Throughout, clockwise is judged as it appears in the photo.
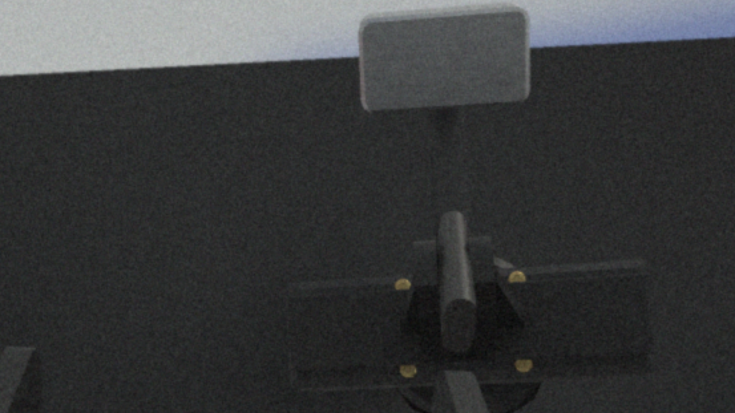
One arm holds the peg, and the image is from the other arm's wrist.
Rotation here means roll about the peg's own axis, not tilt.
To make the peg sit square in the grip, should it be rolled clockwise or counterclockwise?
Counterclockwise
